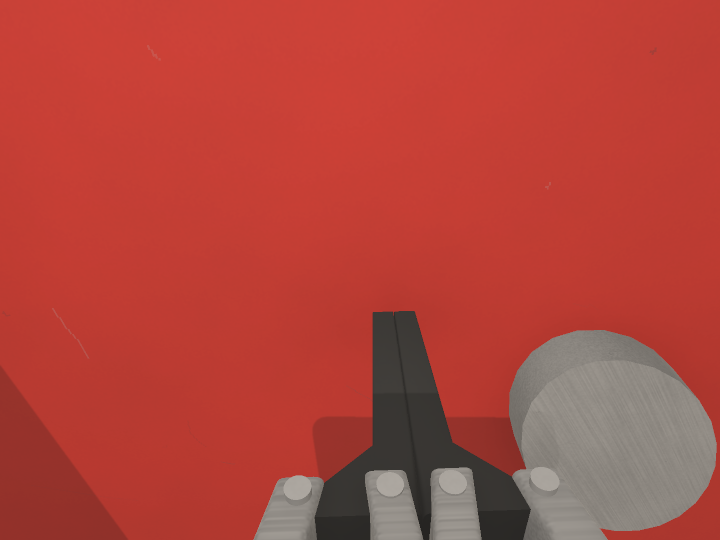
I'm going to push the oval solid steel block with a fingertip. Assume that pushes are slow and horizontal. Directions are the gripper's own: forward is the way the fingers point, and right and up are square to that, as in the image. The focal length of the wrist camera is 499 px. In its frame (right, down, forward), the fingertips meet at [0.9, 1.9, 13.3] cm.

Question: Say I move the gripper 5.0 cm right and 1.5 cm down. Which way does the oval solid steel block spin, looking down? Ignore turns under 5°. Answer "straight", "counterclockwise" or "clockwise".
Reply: clockwise
